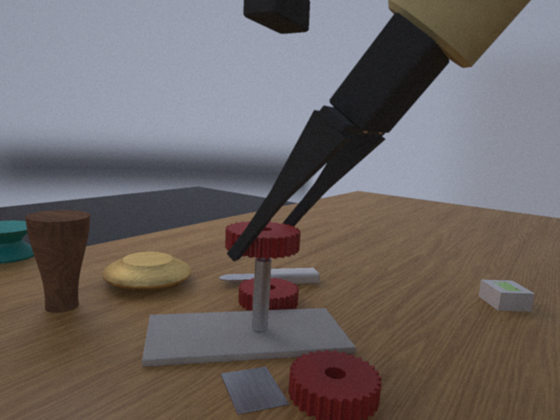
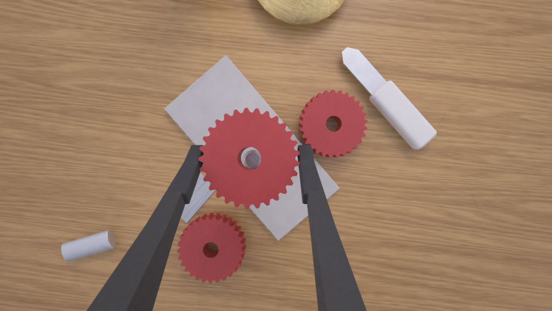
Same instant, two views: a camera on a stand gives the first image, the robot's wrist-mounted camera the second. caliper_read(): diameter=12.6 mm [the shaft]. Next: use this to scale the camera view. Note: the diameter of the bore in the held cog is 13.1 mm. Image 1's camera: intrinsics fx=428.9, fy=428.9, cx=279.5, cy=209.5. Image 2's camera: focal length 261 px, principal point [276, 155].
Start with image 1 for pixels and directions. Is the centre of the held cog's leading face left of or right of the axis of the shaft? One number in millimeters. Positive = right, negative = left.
-1.2
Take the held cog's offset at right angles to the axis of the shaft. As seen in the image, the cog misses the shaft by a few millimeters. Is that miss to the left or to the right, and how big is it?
To the left, 1.2 mm
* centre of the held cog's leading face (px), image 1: [262, 247]
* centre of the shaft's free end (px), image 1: [263, 257]
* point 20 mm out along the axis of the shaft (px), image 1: [264, 231]
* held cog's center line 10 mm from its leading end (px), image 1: [263, 235]
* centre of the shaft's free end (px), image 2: [252, 159]
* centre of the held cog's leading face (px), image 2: [251, 157]
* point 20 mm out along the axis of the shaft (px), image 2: [249, 161]
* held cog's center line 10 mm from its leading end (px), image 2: [250, 158]
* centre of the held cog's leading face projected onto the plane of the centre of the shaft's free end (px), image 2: [252, 157]
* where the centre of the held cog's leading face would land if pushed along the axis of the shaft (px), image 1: [261, 256]
